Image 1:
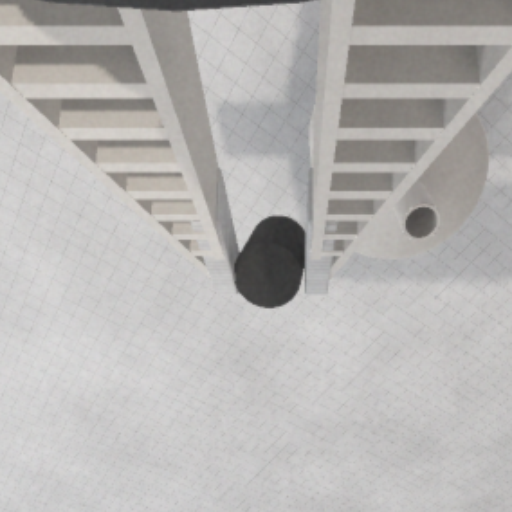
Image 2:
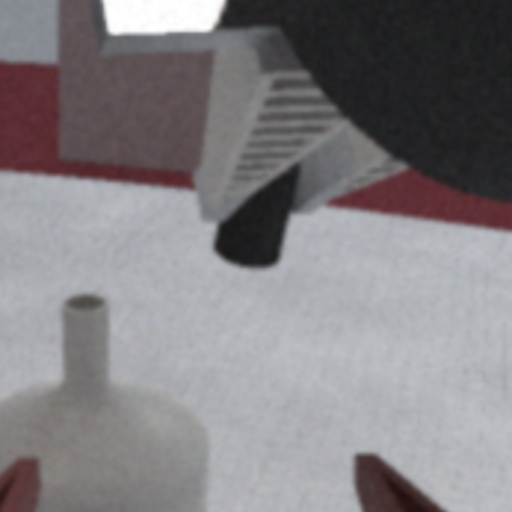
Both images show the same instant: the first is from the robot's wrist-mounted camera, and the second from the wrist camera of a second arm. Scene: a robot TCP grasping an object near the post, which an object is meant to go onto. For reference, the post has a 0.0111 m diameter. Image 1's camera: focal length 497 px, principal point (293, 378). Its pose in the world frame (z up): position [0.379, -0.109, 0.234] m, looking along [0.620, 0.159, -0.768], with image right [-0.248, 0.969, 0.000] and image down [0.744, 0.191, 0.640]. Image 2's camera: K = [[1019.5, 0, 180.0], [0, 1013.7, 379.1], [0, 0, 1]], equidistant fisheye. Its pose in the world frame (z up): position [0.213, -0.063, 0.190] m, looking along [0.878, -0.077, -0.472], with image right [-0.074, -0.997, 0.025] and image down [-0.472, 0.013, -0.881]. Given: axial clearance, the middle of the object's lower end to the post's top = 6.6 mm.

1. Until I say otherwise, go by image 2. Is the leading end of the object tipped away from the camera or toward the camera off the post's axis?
away

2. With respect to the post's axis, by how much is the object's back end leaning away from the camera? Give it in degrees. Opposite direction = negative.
-5.6

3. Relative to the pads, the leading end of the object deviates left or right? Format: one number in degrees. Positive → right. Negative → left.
-5.4

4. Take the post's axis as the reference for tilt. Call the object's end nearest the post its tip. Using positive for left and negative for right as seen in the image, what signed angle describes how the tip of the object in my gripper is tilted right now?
7.5°

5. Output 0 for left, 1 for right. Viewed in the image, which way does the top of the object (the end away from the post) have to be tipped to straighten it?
0

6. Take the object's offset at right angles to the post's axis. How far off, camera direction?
16.3 mm too far from the camera.

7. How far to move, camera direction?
16.3 mm toward the camera.

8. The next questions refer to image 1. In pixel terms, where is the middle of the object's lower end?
(279, 244)

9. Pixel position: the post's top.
(421, 222)

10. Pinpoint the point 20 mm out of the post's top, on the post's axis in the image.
(436, 253)

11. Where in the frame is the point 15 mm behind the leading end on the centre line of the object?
(272, 262)

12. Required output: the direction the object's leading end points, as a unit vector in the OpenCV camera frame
[0.09, -0.53, 0.84]

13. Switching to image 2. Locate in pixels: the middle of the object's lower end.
(246, 253)

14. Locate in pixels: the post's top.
(85, 302)

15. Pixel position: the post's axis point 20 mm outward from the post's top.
(84, 219)

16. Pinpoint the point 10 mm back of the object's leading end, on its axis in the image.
(254, 216)

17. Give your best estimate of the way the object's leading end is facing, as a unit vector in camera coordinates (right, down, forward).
[-0.16, 0.82, 0.55]

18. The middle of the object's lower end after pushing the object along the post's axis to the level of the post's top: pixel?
(244, 278)

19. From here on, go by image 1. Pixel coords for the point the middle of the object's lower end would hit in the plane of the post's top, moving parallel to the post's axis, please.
(279, 234)

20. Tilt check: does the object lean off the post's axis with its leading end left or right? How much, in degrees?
right, 3.2°

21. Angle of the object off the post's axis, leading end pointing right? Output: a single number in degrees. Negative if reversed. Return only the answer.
3.2
